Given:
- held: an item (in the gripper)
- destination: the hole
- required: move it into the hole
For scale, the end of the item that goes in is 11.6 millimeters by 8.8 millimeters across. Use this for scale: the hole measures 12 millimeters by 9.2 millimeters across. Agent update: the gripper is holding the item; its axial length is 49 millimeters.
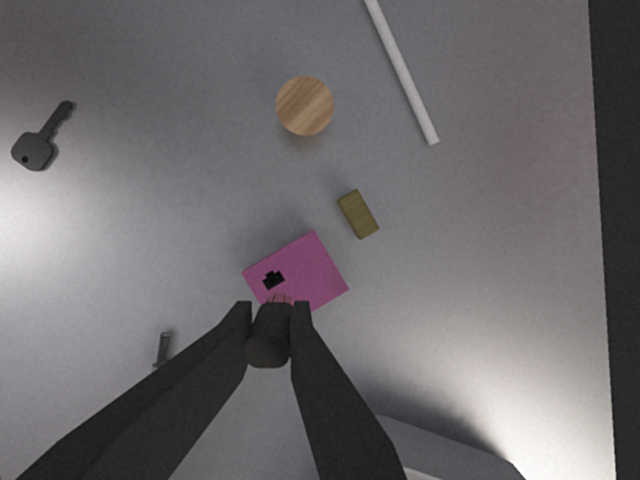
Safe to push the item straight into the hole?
No. Tilt the item's tail end 4° right and 7° up in the image, pivoting on its leading end. Twist it 30° counterclockwise, as seen from its tail end. Move the item 5.5 mm left and 3.3 mm up in the image. Then push it straight in.
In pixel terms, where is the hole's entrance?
(273, 280)
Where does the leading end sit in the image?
(280, 302)
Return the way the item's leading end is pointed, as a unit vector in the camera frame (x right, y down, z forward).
[0.00, -0.21, 0.98]
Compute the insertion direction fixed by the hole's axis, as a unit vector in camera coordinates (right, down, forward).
[-0.06, -0.08, 0.99]
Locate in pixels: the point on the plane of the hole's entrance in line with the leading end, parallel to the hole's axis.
(283, 285)
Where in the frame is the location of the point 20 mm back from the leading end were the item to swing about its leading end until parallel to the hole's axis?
(278, 314)
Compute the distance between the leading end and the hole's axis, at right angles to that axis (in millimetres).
6.5 mm
